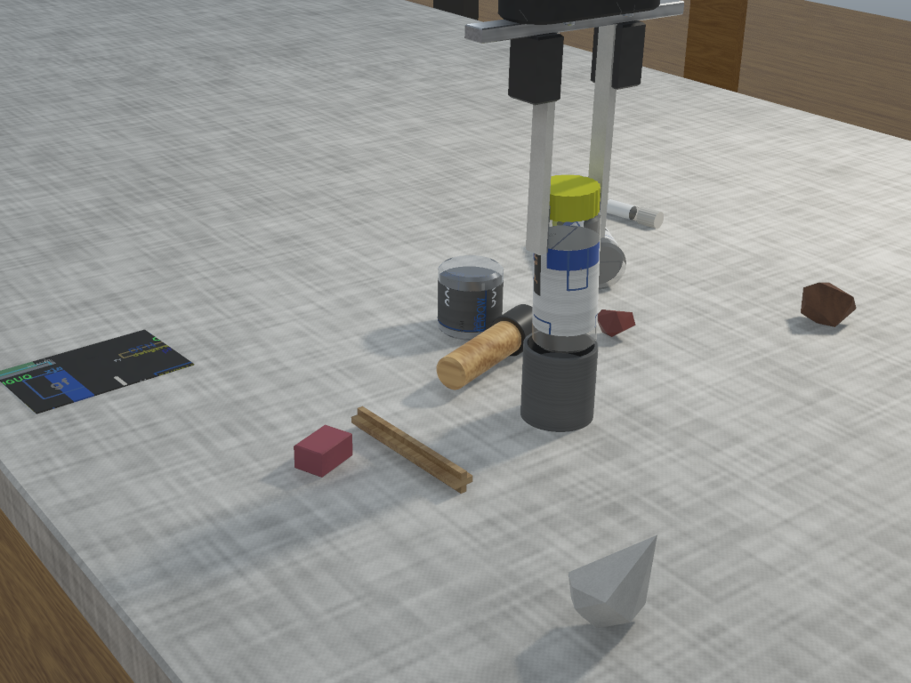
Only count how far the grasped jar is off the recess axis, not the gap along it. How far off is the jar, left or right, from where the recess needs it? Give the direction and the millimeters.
1.6 mm right
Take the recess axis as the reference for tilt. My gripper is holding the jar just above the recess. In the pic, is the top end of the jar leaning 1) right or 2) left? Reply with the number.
2
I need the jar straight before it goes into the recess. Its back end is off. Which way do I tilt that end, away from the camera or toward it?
Away from the camera.
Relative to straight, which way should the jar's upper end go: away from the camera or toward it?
Its upper end should go away from the camera.
